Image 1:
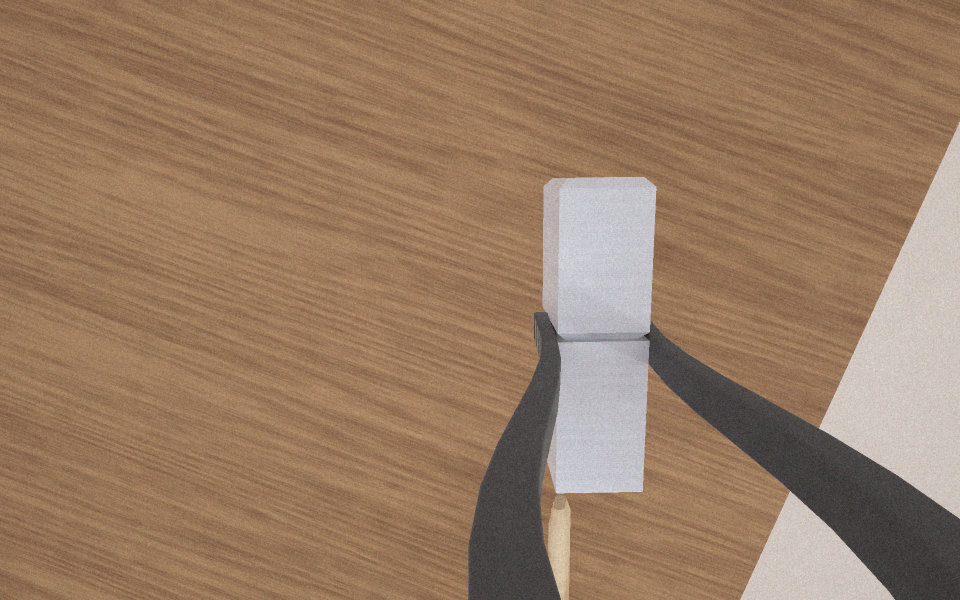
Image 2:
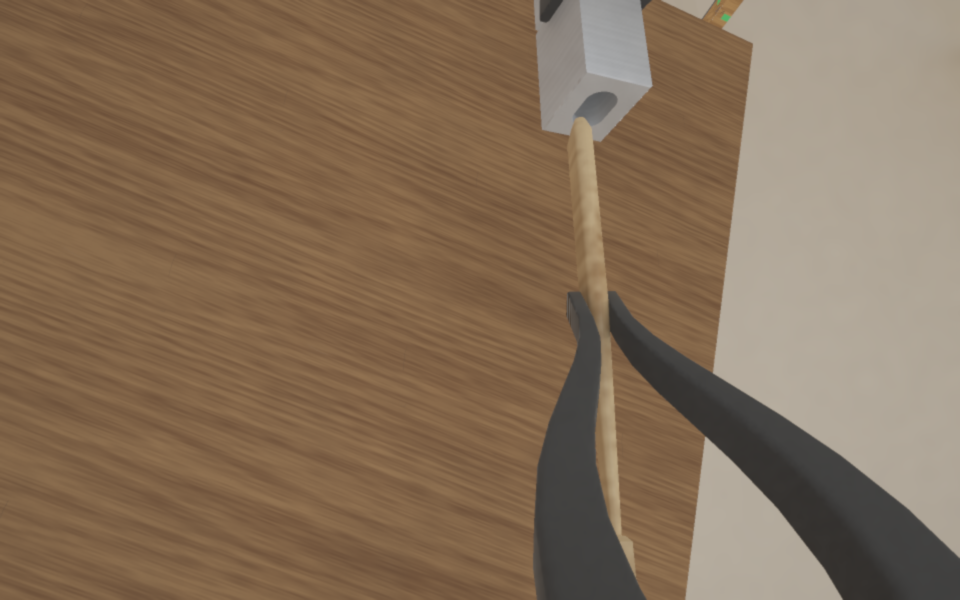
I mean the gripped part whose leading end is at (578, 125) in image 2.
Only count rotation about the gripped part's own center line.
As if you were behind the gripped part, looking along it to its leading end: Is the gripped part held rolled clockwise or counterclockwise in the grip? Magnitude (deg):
4 degrees clockwise

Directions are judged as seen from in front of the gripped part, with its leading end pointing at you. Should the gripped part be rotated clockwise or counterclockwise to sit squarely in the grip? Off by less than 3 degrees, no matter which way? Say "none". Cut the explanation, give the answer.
Clockwise

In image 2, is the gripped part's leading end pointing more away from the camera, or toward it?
Away

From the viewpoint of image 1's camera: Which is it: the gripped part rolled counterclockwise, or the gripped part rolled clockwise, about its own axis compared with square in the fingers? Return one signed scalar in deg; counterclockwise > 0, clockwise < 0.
4
